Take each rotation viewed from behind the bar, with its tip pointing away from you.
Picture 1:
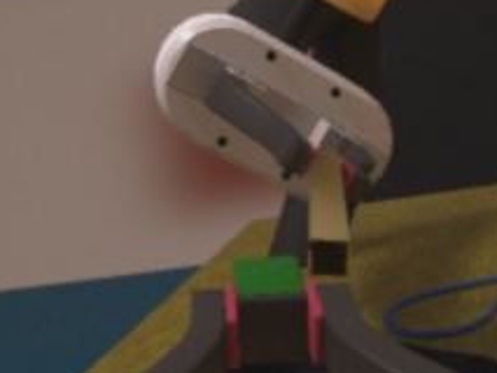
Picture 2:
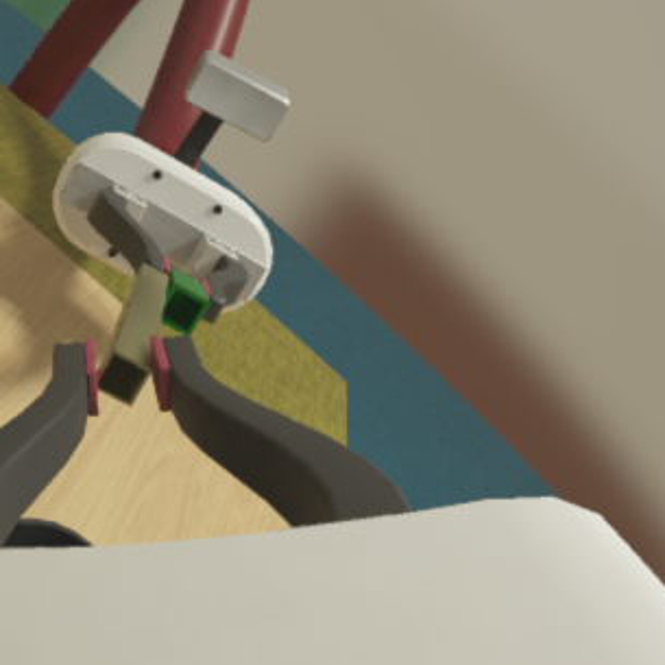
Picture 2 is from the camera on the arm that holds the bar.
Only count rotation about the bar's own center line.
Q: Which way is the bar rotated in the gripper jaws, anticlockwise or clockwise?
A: Clockwise

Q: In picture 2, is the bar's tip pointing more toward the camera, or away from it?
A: Away

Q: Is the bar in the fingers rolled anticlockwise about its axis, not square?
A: No
